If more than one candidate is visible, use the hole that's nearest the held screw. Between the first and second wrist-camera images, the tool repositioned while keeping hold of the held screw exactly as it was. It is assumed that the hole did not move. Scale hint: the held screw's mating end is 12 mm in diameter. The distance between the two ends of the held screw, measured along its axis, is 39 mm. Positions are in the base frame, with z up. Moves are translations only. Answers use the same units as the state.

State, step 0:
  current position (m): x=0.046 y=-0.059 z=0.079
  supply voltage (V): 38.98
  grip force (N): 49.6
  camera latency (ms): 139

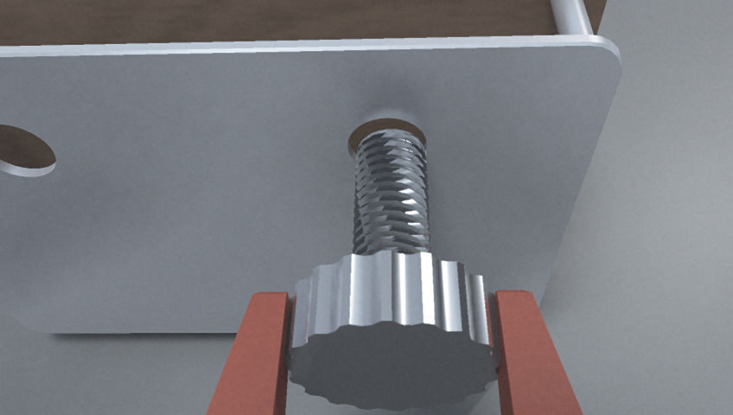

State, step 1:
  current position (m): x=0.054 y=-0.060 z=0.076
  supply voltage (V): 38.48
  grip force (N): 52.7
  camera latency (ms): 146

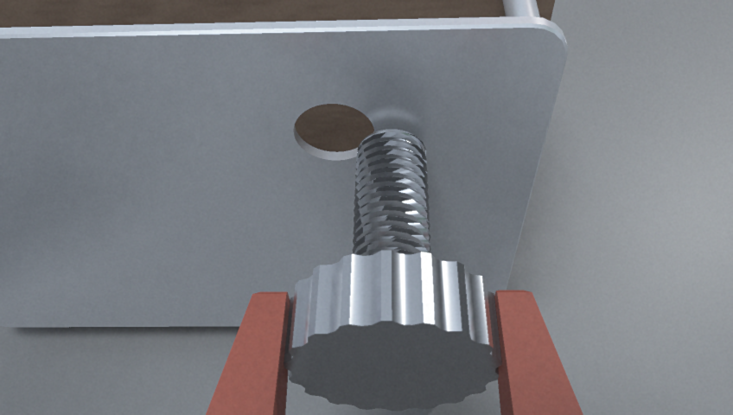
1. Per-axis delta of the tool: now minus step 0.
x=0.008 y=-0.001 z=-0.003
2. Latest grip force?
52.7 N
